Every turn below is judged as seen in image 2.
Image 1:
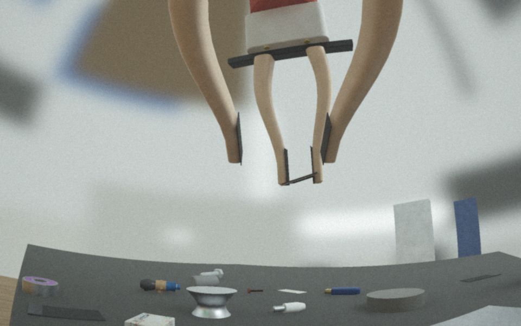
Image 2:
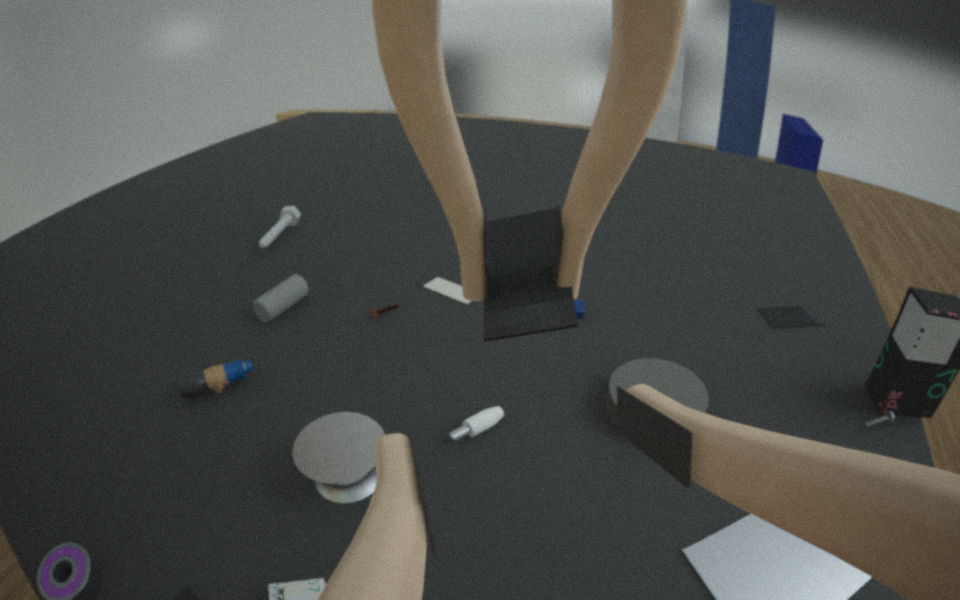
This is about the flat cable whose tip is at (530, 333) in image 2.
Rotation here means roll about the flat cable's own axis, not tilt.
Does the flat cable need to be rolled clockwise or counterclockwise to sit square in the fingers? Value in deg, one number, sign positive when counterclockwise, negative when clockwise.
-14
